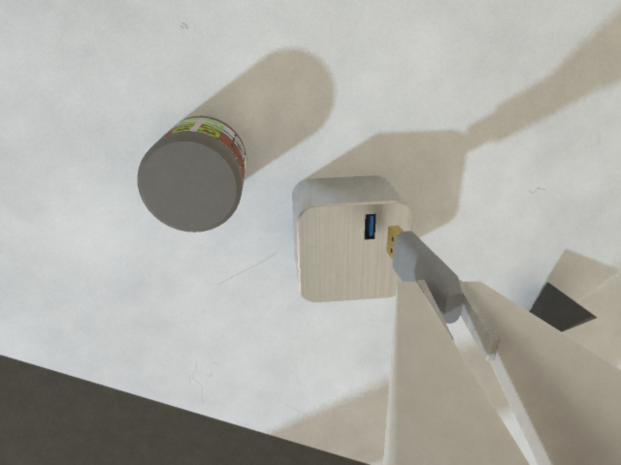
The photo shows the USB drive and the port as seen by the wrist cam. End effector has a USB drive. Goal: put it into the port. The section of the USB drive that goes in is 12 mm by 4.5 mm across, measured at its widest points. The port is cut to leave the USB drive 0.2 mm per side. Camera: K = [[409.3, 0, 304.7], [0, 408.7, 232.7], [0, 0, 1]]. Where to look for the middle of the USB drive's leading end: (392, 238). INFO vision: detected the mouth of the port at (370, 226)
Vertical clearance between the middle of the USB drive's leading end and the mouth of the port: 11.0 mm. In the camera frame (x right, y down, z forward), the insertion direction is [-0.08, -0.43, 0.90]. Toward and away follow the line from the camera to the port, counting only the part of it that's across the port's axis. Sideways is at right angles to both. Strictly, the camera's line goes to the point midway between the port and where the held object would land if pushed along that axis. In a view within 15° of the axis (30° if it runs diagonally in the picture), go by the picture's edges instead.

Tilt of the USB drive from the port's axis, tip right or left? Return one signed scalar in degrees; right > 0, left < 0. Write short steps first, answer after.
Tip at (392, 238)
50 mm back along its center line: (452, 308)
If it were straight, that would be at (436, 309)
The difference has a component of 15.0 px right
At about 3.3 px/mm, that's 15.0 / 3.3 = 4.5 mm
Its rear end leans asin(4.5 / 50) = 5° that way, so its tip points left
=> -5

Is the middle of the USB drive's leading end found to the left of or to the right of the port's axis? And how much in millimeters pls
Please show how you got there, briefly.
Tip at (392, 238), port at (370, 226)
Gap along the axis ≈ 11.0 mm
Pushed straight in, it lands at (385, 227)
Its miss has a component of 12.7 px right
Scale that way ≈ 2.29 px/mm
Offset = 12.7 / 2.29 = 5.5 mm
=> 5.5 mm right

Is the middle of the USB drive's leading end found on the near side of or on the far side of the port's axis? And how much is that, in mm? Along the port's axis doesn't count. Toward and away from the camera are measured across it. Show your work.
Tip at (392, 238), port at (370, 226)
Gap along the axis ≈ 11.0 mm
Pushed straight in, it lands at (385, 227)
Its miss has a component of 7.9 px to the far side
Scale that way ≈ 1.99 px/mm
Offset = 7.9 / 1.99 = 4.0 mm
=> 4.0 mm to the far side

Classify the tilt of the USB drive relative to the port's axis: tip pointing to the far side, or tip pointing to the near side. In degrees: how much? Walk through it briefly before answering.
Tip at (392, 238)
50 mm back along its center line: (452, 308)
If it were straight, that would be at (436, 309)
The difference has a component of 7.2 px to the far side
At about 2.51 px/mm, that's 7.2 / 2.51 = 2.9 mm
Its rear end leans asin(2.9 / 50) = 3° that way, so its tip points to the near side
=> 3° to the near side

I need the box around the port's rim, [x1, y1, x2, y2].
[364, 213, 376, 239]

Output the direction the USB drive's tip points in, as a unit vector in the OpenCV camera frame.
[-0.19, -0.42, 0.89]

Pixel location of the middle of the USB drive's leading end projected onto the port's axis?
(376, 237)

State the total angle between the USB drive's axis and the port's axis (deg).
6
